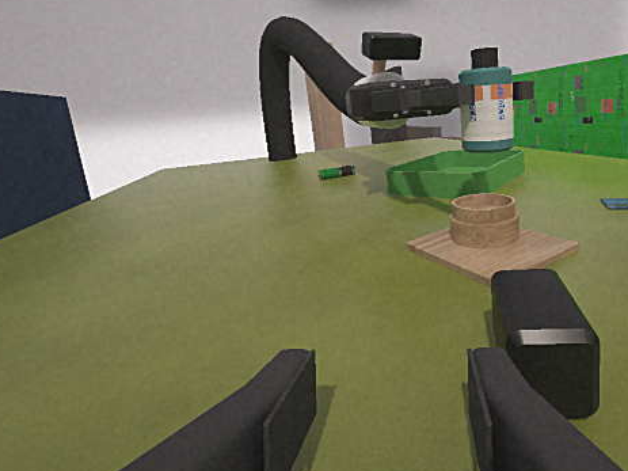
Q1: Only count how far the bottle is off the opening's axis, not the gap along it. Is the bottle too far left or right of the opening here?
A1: right

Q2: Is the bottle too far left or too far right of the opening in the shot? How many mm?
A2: Right, 4 mm

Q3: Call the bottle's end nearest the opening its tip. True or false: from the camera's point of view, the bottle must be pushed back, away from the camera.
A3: False
